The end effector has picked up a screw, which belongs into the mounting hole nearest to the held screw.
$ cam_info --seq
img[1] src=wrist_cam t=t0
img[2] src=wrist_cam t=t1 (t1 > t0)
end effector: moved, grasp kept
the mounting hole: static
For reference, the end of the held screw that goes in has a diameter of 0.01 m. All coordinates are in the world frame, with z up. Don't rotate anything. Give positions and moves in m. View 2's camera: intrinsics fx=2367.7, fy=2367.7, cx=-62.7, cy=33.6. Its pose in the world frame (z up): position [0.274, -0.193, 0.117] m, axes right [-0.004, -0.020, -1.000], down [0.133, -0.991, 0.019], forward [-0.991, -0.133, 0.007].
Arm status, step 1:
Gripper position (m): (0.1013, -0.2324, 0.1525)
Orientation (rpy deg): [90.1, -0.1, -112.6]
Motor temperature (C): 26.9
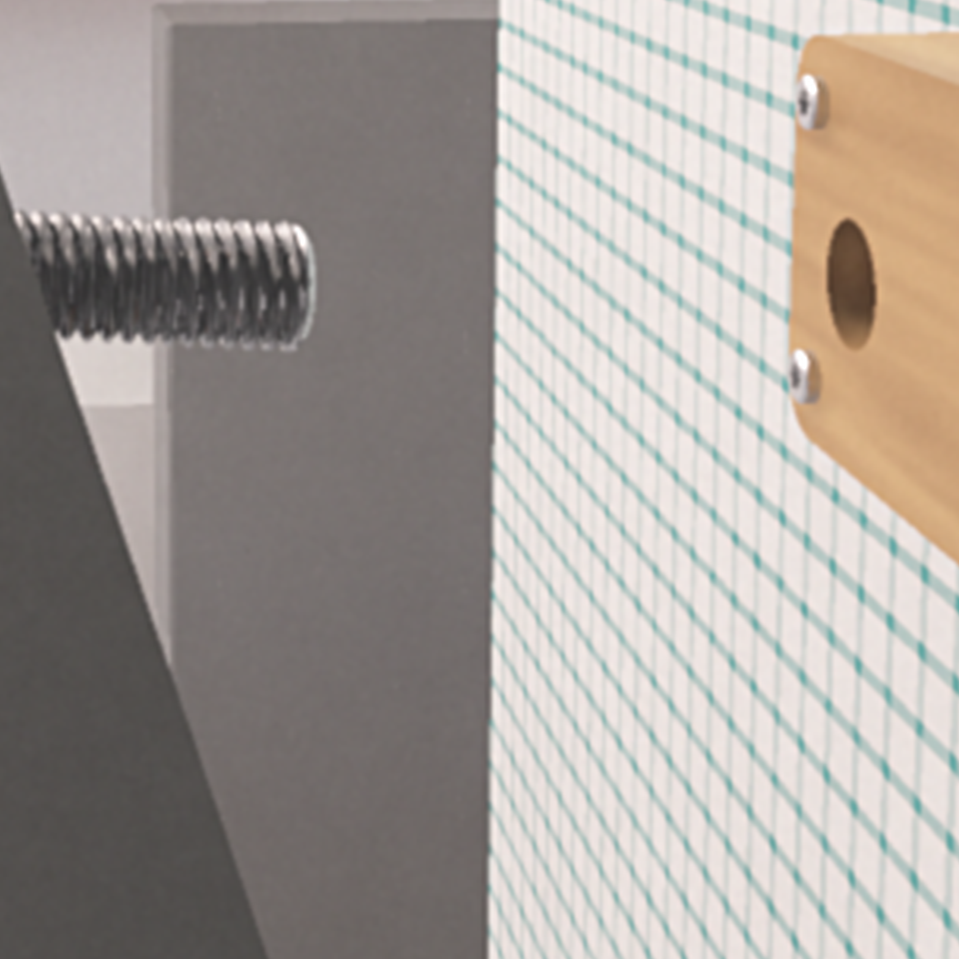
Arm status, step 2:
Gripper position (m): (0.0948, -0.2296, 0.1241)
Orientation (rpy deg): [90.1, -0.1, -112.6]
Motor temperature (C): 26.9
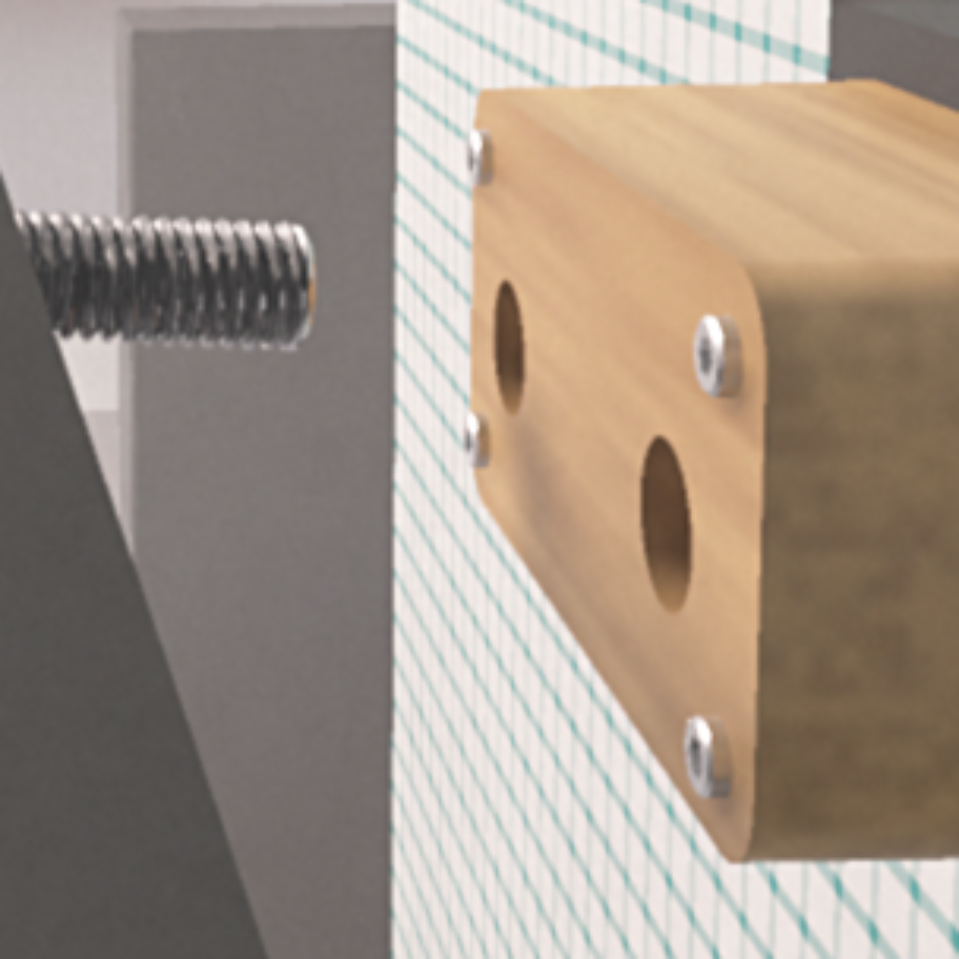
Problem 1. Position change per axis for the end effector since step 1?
(-0.0065, 0.0028, -0.0284)
